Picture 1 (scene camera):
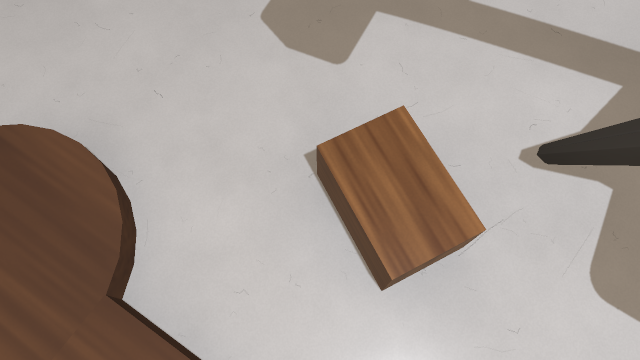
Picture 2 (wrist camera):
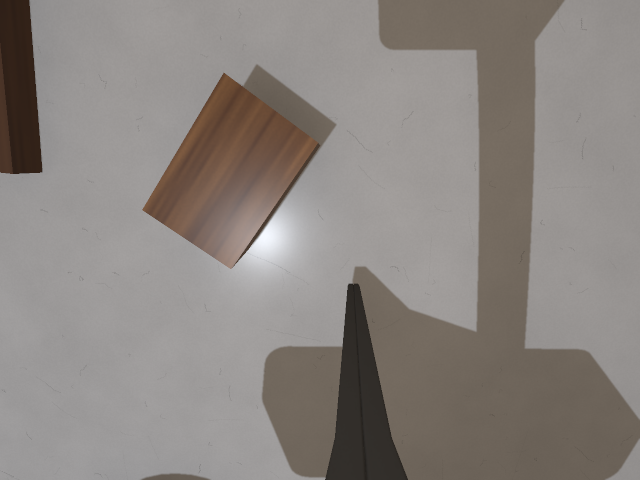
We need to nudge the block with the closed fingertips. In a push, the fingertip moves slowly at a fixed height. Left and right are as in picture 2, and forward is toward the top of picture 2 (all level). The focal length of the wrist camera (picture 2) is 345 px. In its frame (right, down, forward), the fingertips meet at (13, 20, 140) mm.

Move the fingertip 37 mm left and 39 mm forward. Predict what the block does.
It slides along with almost no turn.
